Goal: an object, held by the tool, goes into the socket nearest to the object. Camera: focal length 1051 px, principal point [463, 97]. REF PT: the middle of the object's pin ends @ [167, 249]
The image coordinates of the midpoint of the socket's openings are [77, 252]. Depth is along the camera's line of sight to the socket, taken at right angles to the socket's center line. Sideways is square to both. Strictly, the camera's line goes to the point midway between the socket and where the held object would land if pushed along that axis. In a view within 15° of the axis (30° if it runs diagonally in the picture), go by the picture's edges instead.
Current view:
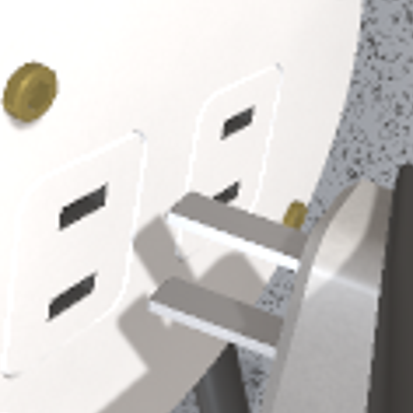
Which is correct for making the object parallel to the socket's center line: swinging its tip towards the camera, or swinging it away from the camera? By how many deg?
Away, 9°
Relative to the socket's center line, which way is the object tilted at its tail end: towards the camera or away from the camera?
Away
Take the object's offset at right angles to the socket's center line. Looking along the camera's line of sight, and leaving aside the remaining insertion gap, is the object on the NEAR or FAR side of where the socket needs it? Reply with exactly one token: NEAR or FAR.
FAR
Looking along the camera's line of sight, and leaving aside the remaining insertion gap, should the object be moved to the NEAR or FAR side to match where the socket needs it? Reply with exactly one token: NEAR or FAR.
NEAR
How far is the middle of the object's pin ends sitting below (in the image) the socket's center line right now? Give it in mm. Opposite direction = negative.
-5
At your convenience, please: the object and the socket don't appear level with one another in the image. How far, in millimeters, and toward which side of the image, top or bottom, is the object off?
Toward the top, 5 mm
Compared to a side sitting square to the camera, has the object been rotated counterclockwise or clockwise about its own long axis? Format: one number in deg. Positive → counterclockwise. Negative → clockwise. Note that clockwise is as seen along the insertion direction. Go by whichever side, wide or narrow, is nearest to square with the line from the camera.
+34
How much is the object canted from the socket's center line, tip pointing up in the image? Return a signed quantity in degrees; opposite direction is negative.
-5
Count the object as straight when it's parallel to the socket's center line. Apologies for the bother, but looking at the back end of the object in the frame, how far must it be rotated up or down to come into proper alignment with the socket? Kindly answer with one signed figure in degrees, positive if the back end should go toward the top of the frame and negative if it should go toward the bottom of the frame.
-5°
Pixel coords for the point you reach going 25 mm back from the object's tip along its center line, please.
[355, 320]
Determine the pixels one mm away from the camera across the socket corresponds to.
4.3
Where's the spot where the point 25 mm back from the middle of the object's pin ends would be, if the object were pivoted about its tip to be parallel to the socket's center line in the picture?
[343, 333]
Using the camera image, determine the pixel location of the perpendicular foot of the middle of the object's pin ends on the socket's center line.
[127, 276]
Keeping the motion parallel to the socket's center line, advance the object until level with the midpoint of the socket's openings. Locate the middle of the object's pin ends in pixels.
[119, 226]
